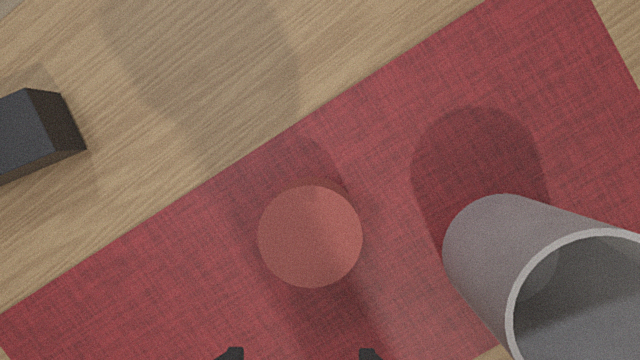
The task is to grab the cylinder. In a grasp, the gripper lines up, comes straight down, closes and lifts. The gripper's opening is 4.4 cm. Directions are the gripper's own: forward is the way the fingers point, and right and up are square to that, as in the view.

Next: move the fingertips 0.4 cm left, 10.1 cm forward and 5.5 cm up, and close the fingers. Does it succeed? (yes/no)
no

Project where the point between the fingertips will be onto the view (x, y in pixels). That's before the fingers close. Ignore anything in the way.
(305, 180)

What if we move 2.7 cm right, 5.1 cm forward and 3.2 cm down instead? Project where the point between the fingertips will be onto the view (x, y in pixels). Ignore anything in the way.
(360, 357)
